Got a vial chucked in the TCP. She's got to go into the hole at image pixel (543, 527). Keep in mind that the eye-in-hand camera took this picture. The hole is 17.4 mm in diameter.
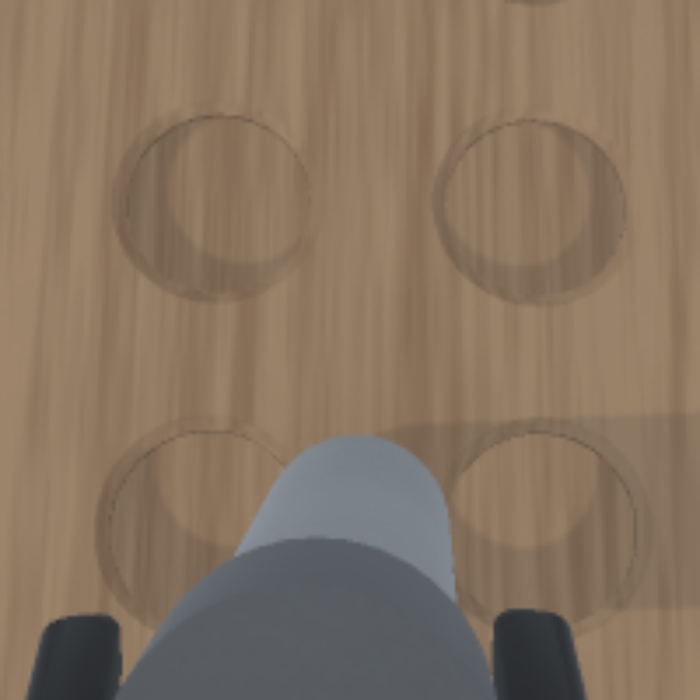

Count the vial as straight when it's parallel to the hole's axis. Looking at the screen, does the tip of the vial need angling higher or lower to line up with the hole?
Lower

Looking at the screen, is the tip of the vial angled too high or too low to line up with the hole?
Too high

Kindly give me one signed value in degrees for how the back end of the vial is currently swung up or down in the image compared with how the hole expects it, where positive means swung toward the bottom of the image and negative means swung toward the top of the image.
+15°

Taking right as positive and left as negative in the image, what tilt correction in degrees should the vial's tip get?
-3°

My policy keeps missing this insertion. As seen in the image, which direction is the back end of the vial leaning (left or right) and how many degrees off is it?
Left, 3 degrees

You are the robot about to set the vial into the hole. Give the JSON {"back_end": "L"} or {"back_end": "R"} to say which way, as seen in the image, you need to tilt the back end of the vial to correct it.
{"back_end": "R"}

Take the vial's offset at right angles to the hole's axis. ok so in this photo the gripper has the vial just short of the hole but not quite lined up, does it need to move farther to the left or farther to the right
farther to the right

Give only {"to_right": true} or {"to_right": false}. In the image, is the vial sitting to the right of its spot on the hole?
{"to_right": false}

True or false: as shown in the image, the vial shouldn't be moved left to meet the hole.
True
